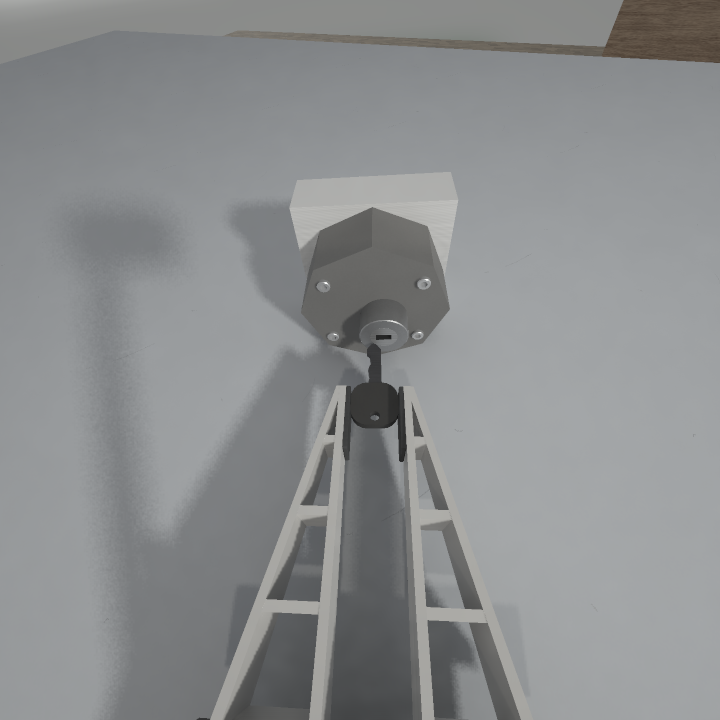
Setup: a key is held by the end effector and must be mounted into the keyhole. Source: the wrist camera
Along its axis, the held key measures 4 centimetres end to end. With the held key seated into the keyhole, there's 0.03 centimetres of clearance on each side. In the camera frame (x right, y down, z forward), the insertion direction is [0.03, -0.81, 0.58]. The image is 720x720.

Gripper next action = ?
Shift the key 4.6 mm right and 4.6 mm toward the camera. Then slide it straight in.
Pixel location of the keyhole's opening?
[383, 337]
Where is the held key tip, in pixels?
[373, 345]
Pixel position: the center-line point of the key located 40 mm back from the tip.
[374, 426]
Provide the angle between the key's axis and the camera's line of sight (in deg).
52°
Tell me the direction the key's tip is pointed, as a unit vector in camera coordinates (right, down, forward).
[0.02, -0.82, 0.58]
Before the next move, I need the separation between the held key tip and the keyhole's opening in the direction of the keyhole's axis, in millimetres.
1.2 mm
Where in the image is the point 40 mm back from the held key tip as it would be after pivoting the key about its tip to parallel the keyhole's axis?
[373, 425]
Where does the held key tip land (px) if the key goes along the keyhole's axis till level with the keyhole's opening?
[373, 343]
